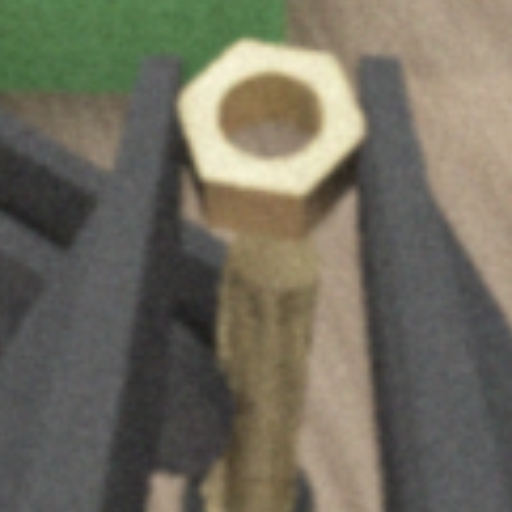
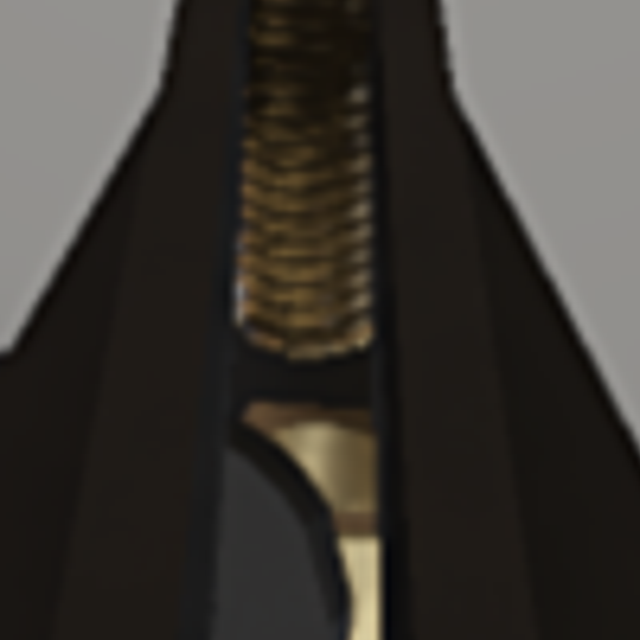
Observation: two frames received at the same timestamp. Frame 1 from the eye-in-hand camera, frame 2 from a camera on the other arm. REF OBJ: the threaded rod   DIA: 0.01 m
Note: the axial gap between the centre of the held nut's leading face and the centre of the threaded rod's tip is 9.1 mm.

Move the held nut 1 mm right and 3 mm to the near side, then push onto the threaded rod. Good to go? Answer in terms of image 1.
Not yet. Swing the held nut's back end 2.9° right and 11.0° to the far side, pivoting on its leading end. Then make that move, and push it straight on.
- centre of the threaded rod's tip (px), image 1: (274, 254)
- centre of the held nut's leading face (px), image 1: (270, 167)
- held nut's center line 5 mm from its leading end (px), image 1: (270, 136)
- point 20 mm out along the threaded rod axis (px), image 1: (290, 104)
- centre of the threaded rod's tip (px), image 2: (308, 324)
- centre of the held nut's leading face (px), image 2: (337, 468)
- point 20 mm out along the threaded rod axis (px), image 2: (309, 601)
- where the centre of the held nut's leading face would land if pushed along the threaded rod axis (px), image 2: (337, 340)
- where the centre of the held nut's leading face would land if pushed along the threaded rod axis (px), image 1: (263, 232)

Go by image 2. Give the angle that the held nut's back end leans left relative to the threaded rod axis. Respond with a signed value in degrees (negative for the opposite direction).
11.2
